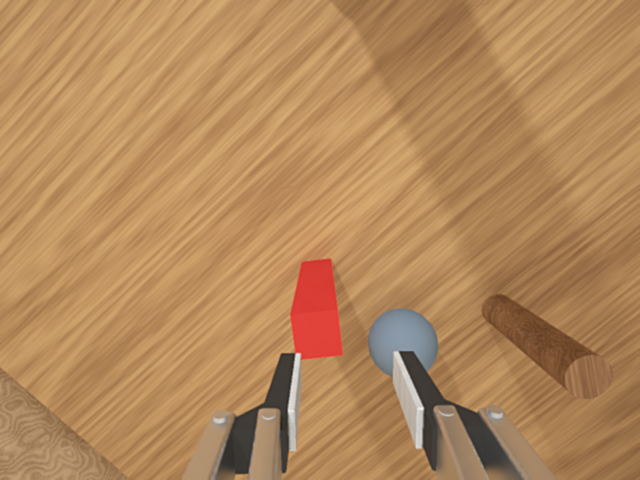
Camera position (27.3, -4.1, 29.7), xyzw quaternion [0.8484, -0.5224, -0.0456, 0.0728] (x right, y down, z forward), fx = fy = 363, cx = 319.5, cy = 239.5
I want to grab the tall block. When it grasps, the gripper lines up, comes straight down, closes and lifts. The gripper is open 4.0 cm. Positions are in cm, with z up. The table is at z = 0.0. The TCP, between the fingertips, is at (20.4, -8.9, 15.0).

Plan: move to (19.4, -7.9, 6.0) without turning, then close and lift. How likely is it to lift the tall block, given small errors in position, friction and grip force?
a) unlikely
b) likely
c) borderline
b
